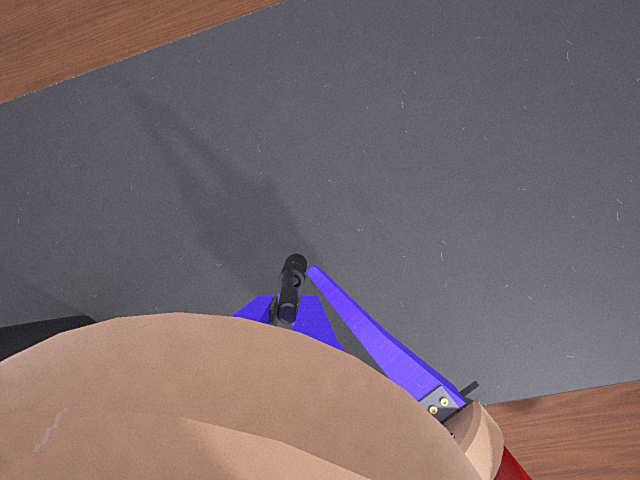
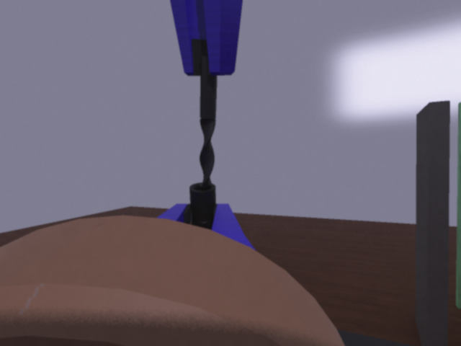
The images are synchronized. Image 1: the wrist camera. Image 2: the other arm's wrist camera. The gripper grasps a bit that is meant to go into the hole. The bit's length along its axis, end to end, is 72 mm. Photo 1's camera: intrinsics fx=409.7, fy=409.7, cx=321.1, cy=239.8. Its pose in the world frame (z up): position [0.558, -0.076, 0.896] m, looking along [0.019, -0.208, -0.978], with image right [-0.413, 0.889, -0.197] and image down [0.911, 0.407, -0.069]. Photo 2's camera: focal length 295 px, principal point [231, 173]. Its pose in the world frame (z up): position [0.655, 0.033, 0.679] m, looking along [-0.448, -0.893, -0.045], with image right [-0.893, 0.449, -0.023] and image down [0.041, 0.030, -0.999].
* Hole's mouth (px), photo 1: [291, 282]
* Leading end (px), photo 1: [291, 276]
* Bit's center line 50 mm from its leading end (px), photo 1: [288, 299]
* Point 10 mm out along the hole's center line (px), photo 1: [290, 286]
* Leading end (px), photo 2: [206, 185]
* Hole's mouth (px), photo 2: [202, 187]
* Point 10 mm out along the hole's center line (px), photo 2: [202, 171]
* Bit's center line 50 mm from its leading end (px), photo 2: [208, 100]
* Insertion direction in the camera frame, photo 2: [0.00, 0.94, 0.33]
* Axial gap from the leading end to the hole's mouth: 0.3 mm
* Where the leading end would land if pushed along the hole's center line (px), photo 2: [206, 185]
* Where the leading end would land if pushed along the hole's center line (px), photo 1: [291, 276]
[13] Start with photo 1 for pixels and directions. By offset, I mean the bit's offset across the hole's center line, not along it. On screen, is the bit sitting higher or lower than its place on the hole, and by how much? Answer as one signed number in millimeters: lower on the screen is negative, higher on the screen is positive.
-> +3.4 mm
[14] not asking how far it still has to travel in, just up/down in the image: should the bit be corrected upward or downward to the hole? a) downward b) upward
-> a
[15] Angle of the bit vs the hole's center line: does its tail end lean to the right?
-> Yes
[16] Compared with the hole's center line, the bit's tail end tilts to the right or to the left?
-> Right
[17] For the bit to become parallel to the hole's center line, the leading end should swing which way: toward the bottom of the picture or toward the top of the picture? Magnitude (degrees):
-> Up, 1.1°
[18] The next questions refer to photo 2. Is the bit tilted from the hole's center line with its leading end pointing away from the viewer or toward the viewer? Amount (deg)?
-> Away, 1.2°
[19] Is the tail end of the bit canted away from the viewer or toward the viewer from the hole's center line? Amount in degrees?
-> Toward, 1.2°
